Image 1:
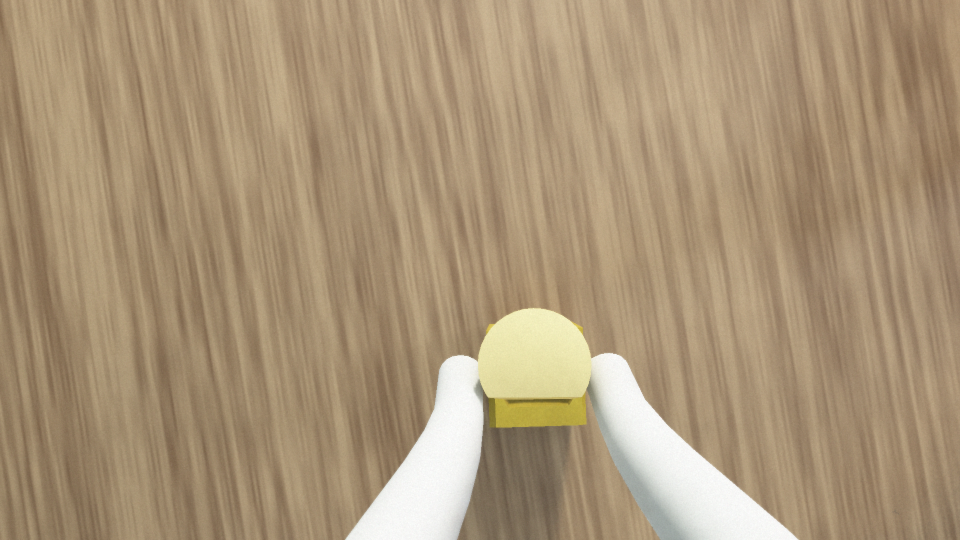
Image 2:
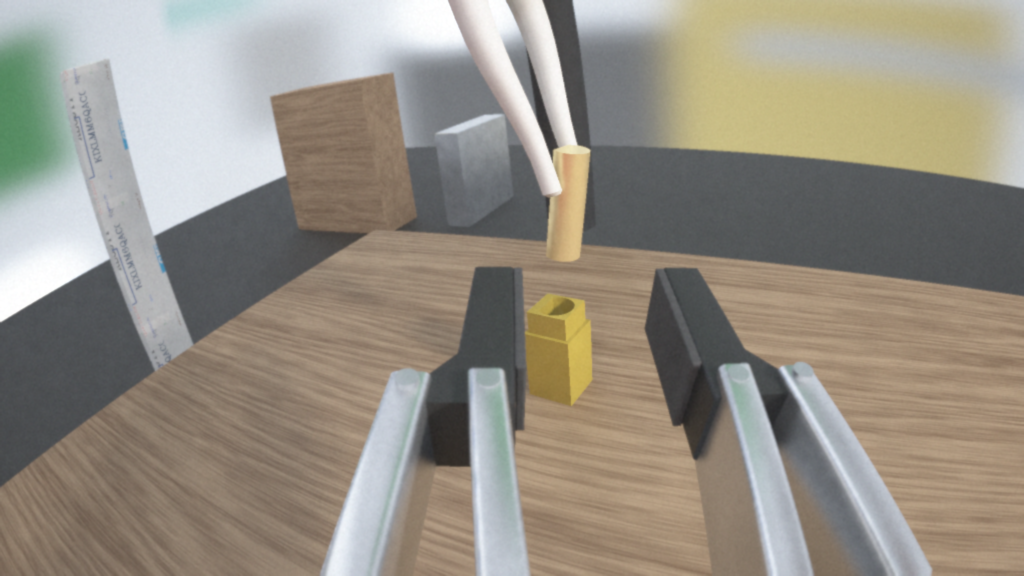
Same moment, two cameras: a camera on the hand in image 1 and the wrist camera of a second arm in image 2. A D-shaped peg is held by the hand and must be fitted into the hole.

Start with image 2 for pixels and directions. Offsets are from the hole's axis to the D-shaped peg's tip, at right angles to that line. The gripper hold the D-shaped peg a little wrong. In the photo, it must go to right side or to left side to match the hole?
Left side
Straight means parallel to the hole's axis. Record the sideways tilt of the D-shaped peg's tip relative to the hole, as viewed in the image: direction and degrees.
Left, 8°
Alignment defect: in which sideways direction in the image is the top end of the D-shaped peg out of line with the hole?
Right
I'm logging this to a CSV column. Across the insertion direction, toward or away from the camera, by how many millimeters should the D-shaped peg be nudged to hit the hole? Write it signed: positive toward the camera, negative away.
-1.6
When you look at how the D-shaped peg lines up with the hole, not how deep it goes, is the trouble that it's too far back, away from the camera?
No
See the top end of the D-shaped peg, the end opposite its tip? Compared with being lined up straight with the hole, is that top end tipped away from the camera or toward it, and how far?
Toward the camera, 2 degrees.
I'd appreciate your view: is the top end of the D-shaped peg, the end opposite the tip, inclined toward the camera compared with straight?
Yes
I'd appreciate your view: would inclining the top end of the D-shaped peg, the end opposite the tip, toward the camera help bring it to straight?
No
